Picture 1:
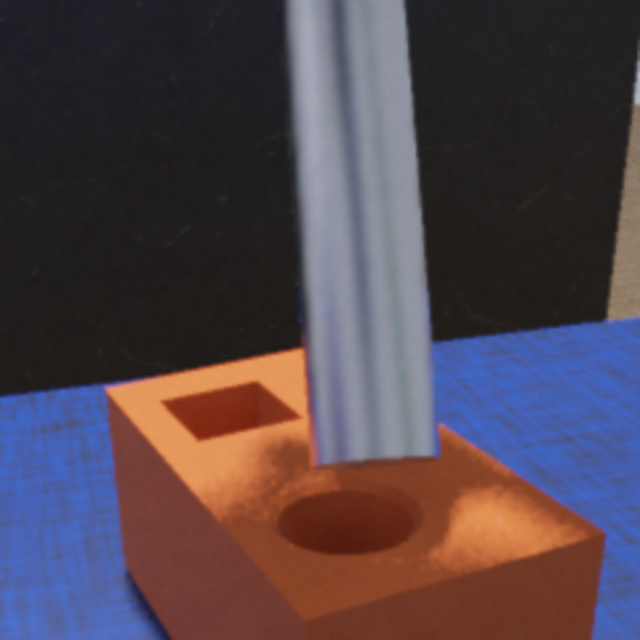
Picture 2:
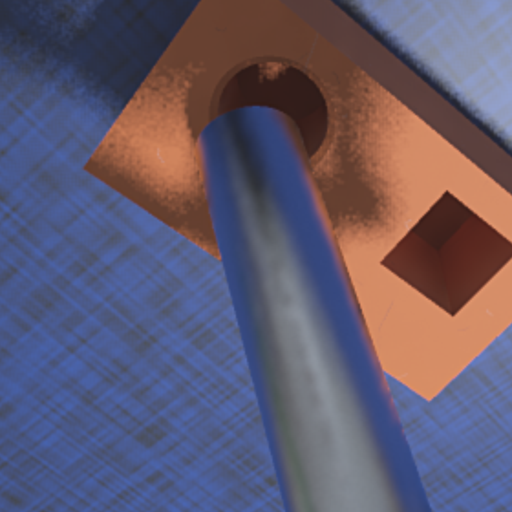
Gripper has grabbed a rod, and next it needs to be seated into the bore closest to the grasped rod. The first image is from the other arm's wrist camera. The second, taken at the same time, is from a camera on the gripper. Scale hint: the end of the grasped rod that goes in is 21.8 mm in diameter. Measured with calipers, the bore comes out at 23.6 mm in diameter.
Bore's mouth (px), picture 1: [345, 514]
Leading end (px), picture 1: [375, 463]
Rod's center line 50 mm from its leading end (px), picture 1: [353, 175]
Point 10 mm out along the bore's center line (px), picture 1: [345, 463]
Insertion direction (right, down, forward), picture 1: [0.05, 0.89, 0.46]
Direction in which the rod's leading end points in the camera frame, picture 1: [0.07, 1.00, -0.07]
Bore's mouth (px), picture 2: [273, 119]
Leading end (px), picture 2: [248, 147]
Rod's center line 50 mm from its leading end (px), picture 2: [310, 352]
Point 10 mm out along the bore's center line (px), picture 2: [269, 134]
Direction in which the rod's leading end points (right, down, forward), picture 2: [-0.31, -0.81, 0.49]
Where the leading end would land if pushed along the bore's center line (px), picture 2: [253, 132]
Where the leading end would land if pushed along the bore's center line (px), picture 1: [374, 512]

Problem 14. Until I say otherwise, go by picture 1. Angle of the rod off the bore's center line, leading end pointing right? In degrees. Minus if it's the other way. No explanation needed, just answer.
4.9

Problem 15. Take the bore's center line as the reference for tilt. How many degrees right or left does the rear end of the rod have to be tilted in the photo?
4.9° right.

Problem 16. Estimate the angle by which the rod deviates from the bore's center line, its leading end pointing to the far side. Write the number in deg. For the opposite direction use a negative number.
-31.0

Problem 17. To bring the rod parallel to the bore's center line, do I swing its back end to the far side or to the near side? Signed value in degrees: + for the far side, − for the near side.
-31.0

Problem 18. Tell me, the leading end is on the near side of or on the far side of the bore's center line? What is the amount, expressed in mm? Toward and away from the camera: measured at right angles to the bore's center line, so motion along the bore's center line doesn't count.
Far side, 1.0 mm

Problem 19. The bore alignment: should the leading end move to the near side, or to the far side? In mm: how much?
Near side, 1.0 mm

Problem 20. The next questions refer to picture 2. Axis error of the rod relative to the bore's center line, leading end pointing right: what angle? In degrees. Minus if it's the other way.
-22.9

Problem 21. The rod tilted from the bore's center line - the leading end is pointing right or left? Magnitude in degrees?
Left, 22.9 degrees
